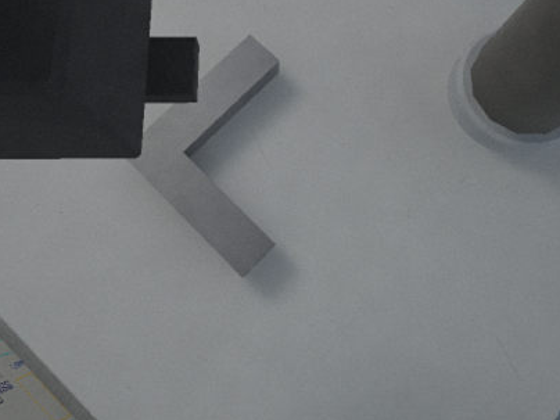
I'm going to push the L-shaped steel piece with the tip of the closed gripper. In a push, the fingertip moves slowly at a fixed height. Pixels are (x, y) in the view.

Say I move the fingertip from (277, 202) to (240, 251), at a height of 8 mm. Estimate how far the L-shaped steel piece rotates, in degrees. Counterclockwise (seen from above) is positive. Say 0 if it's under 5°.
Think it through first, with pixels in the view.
In the view, it goes mostly down.
The center of mass is at (207, 151).
The push's line passes right of the center of mass.
Pushing down, right of the center of mass, turns it clockwise.
Answer: -18
